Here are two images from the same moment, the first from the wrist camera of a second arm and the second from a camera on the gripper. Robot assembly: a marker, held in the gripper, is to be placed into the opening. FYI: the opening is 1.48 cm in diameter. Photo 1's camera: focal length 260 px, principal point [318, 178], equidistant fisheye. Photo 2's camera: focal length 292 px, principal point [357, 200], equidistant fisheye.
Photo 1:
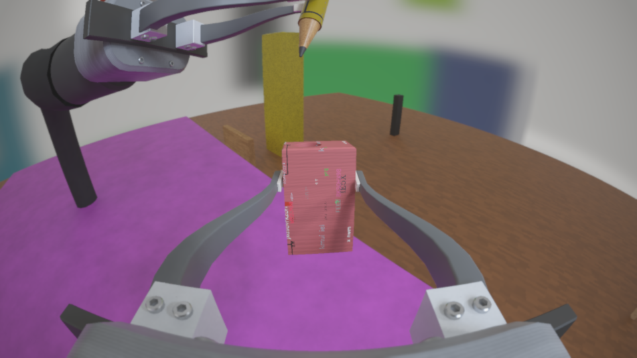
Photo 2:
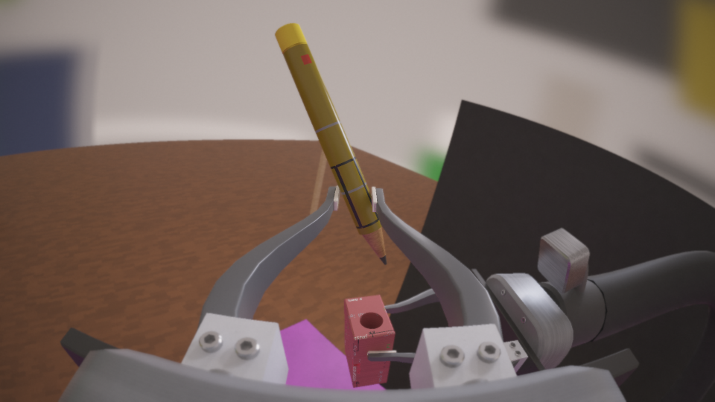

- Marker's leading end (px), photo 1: [300, 56]
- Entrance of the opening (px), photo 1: [307, 144]
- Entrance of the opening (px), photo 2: [371, 320]
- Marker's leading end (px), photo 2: [385, 264]
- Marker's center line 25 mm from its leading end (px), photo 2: [368, 222]
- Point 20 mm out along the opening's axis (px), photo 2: [373, 297]
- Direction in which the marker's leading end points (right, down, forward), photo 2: [0.38, 0.90, 0.21]
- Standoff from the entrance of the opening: 4.61 cm
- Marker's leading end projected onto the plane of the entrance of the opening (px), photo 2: [380, 322]
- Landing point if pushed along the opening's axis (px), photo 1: [302, 146]
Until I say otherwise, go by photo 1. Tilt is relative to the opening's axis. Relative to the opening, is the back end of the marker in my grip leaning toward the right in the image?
Yes
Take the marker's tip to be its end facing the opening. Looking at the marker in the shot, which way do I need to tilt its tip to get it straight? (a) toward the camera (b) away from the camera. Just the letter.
b
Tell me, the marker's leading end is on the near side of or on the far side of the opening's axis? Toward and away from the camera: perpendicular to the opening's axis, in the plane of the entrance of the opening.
Near side
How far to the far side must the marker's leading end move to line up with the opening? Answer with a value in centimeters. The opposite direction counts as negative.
0.49
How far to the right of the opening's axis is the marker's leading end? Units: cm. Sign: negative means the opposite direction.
-0.31
